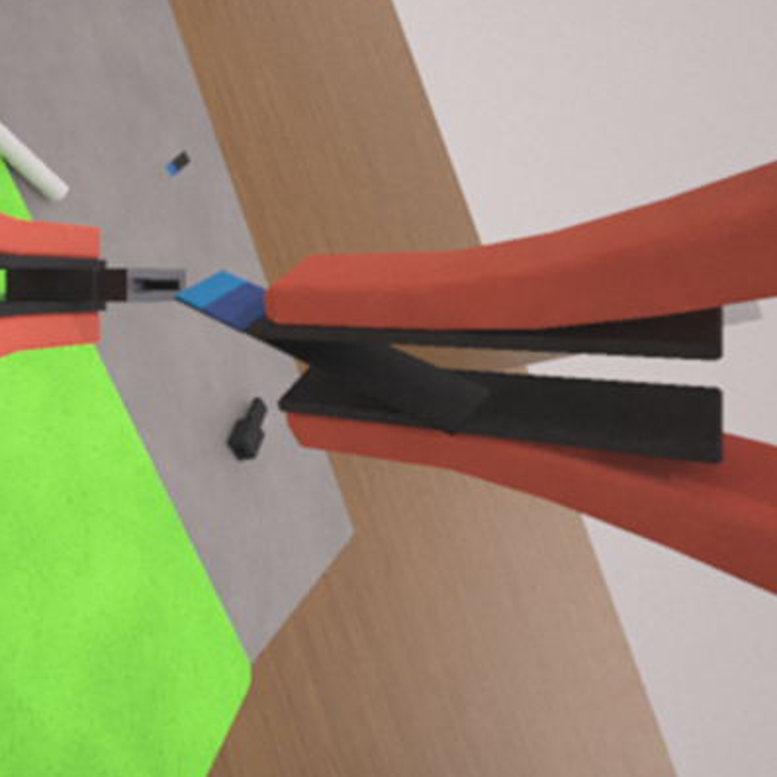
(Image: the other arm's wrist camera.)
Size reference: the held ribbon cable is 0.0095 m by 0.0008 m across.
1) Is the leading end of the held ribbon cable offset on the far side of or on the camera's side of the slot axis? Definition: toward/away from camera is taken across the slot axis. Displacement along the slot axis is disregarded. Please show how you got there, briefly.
Tip at (199, 284), slot at (158, 285)
Gap along the axis ≈ 7.3 mm
Pushed straight in, it lands at (152, 284)
Its miss has a component of 5.4 px towards the camera
Scale that way ≈ 4.45 px/mm
Offset = 5.4 / 4.45 = 1.2 mm
So: Camera's side
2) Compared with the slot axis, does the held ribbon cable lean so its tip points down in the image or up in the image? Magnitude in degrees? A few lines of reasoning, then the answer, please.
Tip at (199, 284)
30 mm back along its center line: (430, 392)
If it were straight, that would be at (452, 284)
The difference has a component of 109.5 px down in the image
At about 9.89 px/mm, that's 109.5 / 9.89 = 11.1 mm
Its tail end leans asin(11.1 / 30) = 22° that way, so its tip points up in the image
So: Up, 22 deg
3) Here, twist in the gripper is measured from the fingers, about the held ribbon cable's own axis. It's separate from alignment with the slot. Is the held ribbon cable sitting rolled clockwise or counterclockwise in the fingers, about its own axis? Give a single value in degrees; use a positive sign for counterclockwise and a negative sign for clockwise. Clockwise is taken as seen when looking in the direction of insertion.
-1
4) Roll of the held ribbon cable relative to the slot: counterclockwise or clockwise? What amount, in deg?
Counterclockwise, 21 deg
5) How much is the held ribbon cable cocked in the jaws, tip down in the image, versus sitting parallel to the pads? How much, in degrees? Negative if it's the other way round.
-20
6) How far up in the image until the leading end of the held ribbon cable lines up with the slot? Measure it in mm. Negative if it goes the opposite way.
-0.1
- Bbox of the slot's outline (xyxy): [135, 280, 179, 289]
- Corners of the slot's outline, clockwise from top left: (135, 280), (179, 280), (179, 289), (135, 289)
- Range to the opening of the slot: 9.8 cm
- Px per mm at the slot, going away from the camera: 4.4
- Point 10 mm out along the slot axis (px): (222, 285)
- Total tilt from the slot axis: 22 deg
